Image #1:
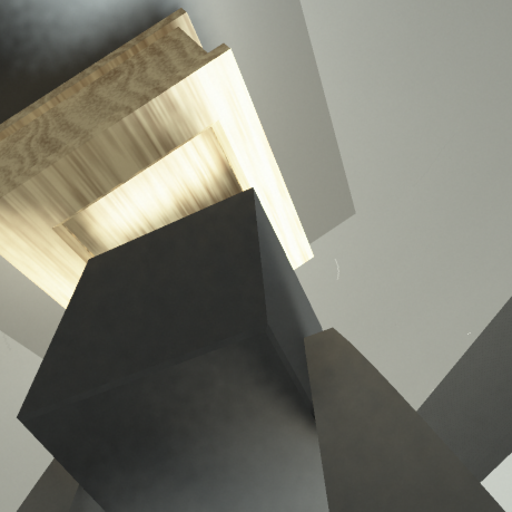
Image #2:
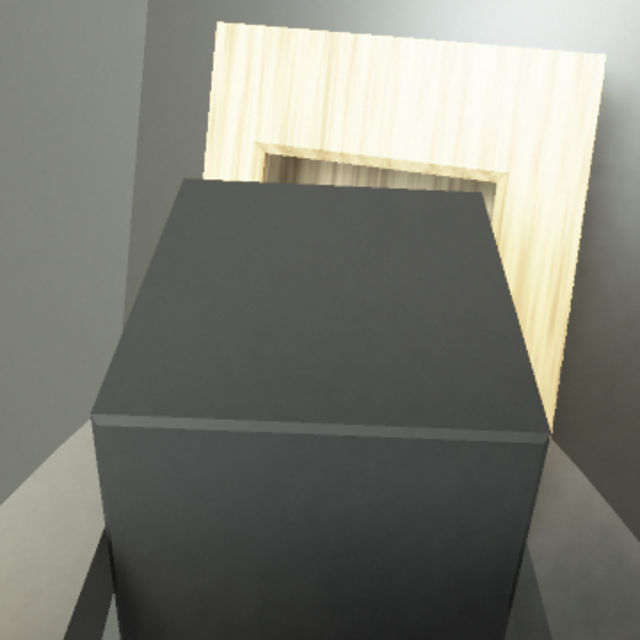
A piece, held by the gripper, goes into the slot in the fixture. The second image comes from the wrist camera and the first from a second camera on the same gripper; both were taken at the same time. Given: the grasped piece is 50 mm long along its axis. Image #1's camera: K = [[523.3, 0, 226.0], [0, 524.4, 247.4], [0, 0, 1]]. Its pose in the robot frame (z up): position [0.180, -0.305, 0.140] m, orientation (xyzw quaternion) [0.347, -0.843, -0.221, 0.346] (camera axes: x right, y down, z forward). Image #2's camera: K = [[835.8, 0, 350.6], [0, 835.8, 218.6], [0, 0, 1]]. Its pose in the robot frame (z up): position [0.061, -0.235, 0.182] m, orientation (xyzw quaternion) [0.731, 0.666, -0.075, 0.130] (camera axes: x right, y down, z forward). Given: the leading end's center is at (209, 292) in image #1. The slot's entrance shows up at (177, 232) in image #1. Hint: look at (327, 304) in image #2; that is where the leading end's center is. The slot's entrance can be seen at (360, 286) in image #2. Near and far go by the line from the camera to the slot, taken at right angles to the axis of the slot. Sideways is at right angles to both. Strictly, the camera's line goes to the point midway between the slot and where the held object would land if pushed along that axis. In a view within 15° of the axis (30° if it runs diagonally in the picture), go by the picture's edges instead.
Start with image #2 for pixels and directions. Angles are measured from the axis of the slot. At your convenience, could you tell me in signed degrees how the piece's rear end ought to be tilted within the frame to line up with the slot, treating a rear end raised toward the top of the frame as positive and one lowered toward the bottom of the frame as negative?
+29°
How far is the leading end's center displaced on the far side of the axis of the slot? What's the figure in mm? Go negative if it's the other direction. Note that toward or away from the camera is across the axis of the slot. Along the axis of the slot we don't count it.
-2
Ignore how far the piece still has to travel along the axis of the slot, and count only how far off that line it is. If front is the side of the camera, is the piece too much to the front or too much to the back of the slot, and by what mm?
Too much to the front, 2 mm.
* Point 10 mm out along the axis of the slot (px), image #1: (191, 255)
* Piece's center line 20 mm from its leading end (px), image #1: (206, 345)
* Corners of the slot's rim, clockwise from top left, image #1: (63, 228), (214, 129), (266, 234), (146, 314)
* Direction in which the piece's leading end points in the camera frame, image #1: [0.00, -0.49, 0.87]
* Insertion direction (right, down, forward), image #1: [-0.43, -0.61, 0.66]
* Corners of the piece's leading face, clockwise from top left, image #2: (189, 180), (476, 194), (445, 410), (200, 400)
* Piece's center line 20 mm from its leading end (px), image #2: (323, 390)
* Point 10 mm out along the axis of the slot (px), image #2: (344, 296)
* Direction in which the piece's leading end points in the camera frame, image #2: [0.00, -0.49, 0.87]
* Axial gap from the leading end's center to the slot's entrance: 23 mm
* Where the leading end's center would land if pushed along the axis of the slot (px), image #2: (366, 281)
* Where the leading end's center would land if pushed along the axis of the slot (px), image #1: (175, 236)
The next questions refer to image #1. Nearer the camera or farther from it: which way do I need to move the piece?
Nearer the camera.
